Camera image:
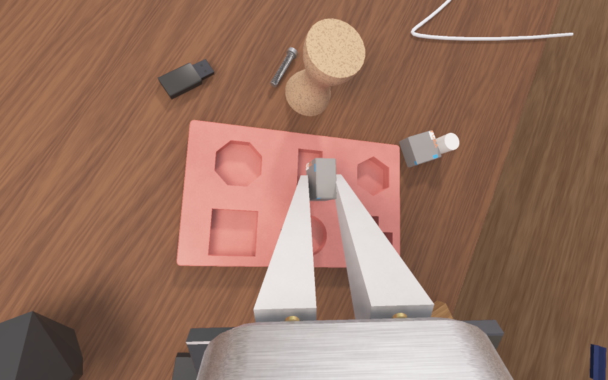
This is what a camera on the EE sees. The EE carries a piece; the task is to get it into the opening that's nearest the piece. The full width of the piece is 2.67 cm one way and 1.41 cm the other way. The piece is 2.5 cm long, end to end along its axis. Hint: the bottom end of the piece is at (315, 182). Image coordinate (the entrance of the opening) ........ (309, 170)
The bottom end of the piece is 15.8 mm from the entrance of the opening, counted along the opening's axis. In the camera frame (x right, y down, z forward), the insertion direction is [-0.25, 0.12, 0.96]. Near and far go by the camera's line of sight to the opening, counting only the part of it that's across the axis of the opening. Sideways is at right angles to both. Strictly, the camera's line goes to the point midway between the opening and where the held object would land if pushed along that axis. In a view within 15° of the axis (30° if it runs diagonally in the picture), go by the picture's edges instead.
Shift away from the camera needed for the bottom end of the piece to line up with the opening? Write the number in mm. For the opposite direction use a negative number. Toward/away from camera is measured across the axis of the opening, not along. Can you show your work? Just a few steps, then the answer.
Leading end at (315, 182), opening at (309, 170)
Gap along the axis ≈ 15.8 mm
Pushed straight in, it lands at (309, 185)
Its miss has a component of 8.5 px closer to the camera
Scale that way ≈ 1.21 px/mm
Offset = 8.5 / 1.21 = 7.0 mm
=> +7.0

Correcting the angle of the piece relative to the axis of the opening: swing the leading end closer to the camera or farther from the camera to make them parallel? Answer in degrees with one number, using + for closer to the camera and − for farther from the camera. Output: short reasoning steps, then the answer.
Leading end at (315, 182)
20 mm back along its center line: (324, 179)
If it were straight, that would be at (324, 178)
The difference has a component of 0.4 px closer to the camera
At about 1.4 px/mm, that's 0.4 / 1.4 = 0.3 mm
Its rear end leans asin(0.3 / 20) = 1° that way, so its leading end points farther from the camera
=> +1

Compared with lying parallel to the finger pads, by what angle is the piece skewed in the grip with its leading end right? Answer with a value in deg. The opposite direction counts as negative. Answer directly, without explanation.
-15

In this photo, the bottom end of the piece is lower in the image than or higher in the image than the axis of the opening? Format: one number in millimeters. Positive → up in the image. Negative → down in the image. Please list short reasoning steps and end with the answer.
Leading end at (315, 182), opening at (309, 170)
Gap along the axis ≈ 15.8 mm
Pushed straight in, it lands at (309, 185)
Its miss has a component of 13.4 px down in the image
Scale that way ≈ 1.27 px/mm
Offset = 13.4 / 1.27 = 10.6 mm
=> -10.6

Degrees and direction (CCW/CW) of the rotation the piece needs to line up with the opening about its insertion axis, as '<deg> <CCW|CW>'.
4 CW

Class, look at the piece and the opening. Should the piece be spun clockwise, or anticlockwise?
clockwise

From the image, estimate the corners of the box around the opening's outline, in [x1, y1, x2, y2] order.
[296, 148, 322, 191]

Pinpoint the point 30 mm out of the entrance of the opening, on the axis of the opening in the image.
(321, 161)
